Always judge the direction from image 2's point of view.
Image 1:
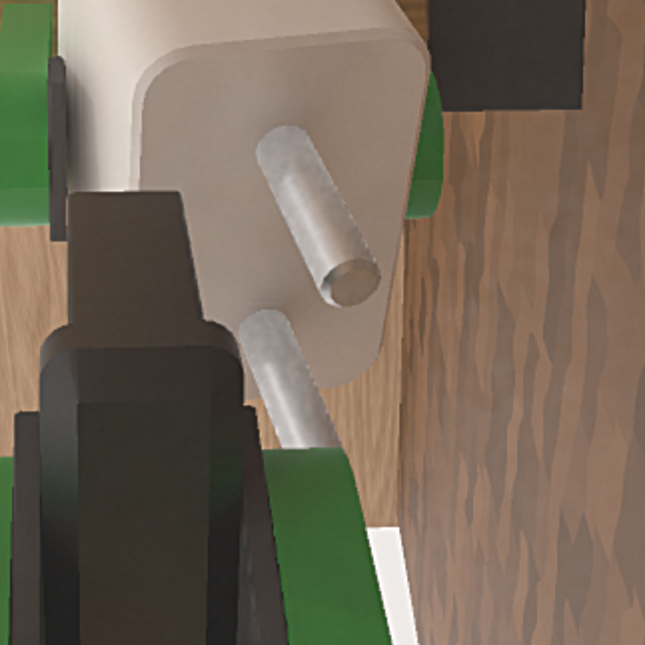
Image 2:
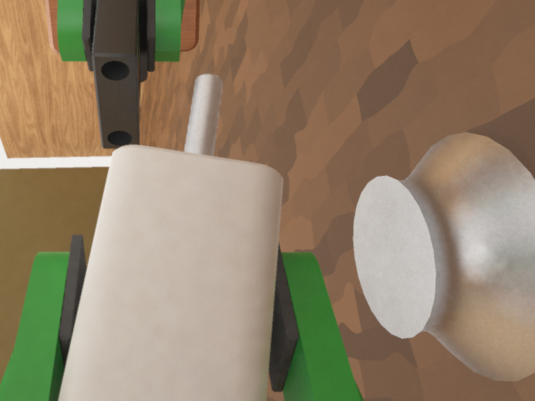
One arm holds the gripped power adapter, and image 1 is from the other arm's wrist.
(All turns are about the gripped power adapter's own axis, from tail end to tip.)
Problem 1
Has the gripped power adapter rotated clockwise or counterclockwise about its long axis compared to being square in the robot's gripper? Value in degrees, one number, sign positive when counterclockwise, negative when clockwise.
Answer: 1
